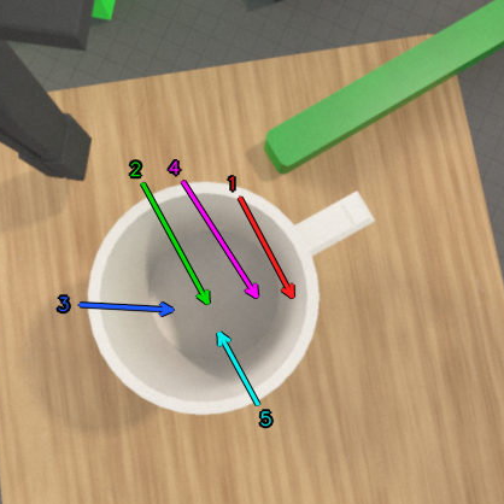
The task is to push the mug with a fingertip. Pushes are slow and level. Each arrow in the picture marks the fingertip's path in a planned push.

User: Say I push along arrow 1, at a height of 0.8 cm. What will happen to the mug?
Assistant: It slides, and turns clockwise by about 40° (seen from above).
